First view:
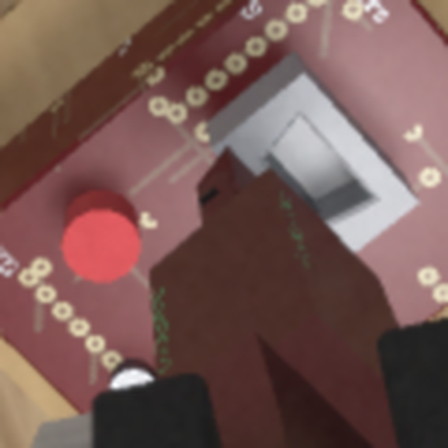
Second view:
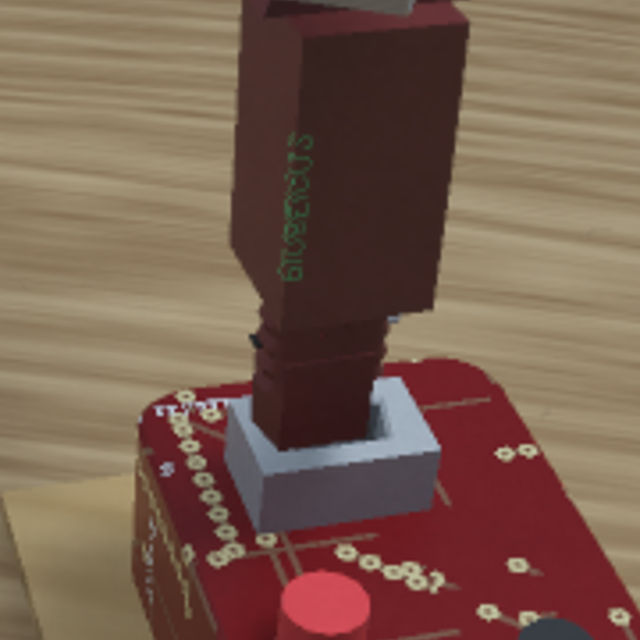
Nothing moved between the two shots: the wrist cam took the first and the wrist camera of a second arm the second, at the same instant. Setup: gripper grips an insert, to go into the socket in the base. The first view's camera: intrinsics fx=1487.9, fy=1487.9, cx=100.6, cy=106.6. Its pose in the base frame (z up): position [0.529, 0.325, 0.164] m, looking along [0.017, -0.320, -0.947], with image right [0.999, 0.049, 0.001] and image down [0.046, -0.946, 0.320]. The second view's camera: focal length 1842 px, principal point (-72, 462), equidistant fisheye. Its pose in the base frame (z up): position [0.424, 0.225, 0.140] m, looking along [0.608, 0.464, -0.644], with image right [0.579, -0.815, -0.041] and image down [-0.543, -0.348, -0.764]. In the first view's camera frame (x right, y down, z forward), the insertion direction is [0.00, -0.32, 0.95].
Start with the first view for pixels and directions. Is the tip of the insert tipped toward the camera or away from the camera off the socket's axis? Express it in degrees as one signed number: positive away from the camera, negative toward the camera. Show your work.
Tip at (245, 198)
30 mm back along its center line: (282, 349)
If it were straight, that would be at (283, 351)
The difference has a component of 2.0 px toward the camera
At about 12.07 px/mm, that's 2.0 / 12.07 = 0.2 mm
Its tail end leans asin(0.2 / 30) = 0° that way
=> 0
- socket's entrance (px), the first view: (315, 176)
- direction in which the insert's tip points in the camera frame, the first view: [0.00, -0.32, 0.95]
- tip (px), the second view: (313, 429)
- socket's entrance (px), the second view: (334, 424)
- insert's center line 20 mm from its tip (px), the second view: (332, 243)
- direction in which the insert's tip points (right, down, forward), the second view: [0.05, 0.77, 0.64]
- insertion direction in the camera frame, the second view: [0.04, 0.76, 0.64]
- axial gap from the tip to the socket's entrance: 4.6 mm
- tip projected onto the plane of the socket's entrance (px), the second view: (308, 468)
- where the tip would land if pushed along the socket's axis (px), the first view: (240, 180)
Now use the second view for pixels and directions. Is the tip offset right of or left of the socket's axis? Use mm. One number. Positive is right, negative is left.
-1.9
